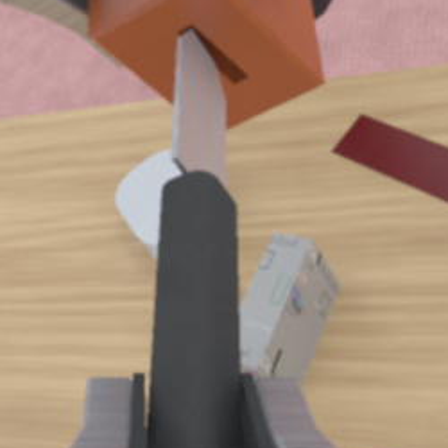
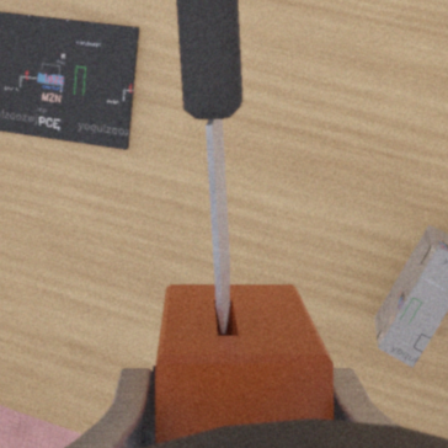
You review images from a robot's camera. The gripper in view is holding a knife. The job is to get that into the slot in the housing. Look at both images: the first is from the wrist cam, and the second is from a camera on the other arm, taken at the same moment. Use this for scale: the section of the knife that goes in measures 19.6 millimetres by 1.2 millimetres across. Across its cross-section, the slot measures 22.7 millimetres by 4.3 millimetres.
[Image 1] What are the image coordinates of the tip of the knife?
[202, 47]
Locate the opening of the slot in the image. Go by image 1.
[214, 55]
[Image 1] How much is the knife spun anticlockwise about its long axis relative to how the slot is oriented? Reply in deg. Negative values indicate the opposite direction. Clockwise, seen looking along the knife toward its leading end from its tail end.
-8
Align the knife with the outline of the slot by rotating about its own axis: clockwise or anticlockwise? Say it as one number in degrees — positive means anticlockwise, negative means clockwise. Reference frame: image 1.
8
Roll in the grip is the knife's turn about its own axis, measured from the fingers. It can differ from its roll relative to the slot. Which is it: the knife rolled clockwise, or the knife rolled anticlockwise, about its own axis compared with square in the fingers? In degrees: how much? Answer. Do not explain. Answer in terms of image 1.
Anticlockwise, 31 degrees
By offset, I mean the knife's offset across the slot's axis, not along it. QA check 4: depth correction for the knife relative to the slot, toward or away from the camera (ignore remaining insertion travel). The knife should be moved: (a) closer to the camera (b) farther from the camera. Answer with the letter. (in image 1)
b
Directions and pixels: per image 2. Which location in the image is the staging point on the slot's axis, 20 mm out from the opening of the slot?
[225, 225]
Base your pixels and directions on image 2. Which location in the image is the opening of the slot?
[225, 317]
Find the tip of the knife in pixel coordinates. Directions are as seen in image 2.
[225, 319]
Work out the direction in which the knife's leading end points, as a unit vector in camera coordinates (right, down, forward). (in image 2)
[0.06, 0.98, 0.18]
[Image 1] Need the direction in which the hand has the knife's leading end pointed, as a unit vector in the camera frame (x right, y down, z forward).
[0.06, -0.56, 0.83]
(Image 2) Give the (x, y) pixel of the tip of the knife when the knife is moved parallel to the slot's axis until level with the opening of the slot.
[225, 324]
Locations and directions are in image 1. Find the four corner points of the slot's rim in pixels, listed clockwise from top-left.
[176, 32], [192, 24], [250, 77], [234, 84]
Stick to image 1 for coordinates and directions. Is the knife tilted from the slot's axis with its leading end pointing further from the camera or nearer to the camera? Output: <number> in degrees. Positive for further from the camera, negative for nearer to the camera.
10
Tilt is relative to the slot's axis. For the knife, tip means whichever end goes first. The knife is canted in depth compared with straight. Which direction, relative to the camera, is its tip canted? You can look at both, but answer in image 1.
Away from the camera
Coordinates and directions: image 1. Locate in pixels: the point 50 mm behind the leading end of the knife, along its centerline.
[199, 213]
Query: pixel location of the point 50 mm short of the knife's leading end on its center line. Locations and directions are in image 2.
[212, 87]
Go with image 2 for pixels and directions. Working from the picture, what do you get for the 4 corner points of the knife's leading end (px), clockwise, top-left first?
[226, 306], [229, 306], [224, 333], [222, 333]
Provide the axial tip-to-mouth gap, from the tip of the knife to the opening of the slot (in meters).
0.0012 m
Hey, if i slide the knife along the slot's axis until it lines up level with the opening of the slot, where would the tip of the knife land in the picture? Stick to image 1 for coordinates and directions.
[202, 43]
